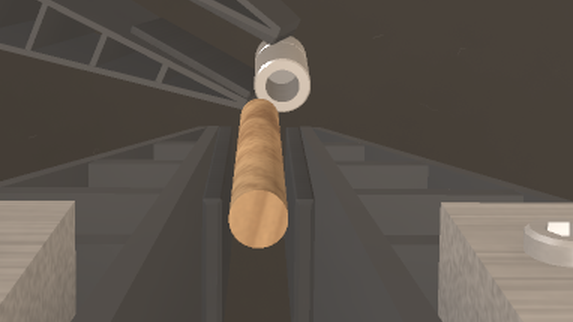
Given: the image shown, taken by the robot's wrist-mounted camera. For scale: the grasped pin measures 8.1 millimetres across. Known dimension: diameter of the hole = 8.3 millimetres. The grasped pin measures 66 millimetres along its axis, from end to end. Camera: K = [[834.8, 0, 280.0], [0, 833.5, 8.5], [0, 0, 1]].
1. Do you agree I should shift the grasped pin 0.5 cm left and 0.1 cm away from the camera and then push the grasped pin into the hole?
Not yet. That move goes the wrong way. Swing the grasped pin's tail end 9° away from the camera, pivoting on its tip. Move the grasped pin 0.5 cm right and 0.1 cm away from the camera. Then guide it straight in.
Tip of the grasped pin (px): (259, 117)
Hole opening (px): (282, 86)
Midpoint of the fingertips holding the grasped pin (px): (259, 182)
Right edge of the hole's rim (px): (299, 85)
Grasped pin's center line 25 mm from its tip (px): (259, 145)
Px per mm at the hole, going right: 4.1
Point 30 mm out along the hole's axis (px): (285, 132)
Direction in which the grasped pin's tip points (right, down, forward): [-0.02, -0.08, 1.00]
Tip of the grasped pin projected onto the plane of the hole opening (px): (260, 82)
